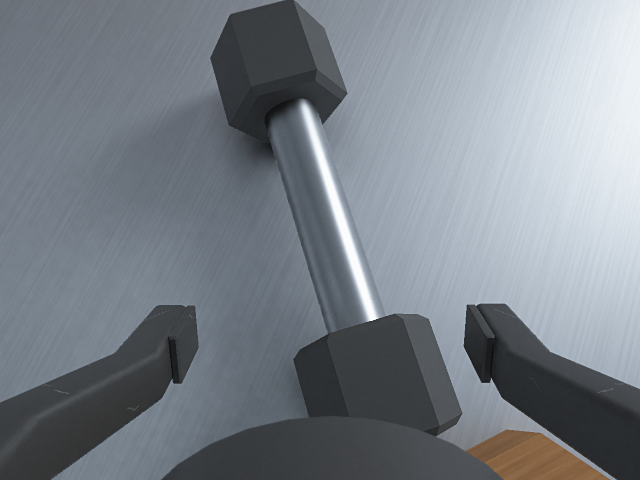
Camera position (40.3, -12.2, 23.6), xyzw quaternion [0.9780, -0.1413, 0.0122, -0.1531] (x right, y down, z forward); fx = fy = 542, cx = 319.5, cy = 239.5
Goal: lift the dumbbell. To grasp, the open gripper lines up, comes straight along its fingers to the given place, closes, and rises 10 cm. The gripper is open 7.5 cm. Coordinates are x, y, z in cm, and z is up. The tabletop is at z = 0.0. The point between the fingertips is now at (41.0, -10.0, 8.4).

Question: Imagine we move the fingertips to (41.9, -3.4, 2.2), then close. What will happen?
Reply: It swings in the fingers, since they grip too far from its center of mass.

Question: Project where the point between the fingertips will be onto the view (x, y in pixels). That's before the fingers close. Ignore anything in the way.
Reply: (306, 193)

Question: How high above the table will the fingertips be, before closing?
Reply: 2.2 cm

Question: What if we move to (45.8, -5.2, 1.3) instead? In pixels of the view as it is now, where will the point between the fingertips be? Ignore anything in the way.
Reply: (403, 213)

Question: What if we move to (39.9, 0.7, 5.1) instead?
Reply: (226, 87)

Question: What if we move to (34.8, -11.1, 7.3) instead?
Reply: (135, 432)
